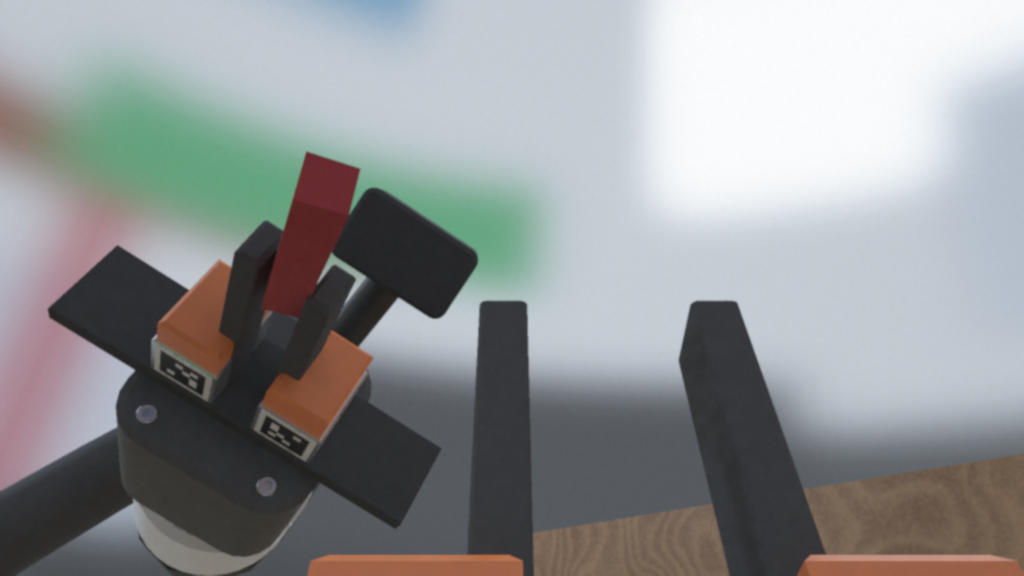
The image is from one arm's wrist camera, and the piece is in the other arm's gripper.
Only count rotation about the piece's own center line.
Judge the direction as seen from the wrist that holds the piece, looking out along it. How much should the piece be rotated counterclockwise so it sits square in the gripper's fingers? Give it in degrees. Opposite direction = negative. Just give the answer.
21
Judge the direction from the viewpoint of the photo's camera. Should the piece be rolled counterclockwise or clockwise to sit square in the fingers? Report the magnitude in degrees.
21° clockwise
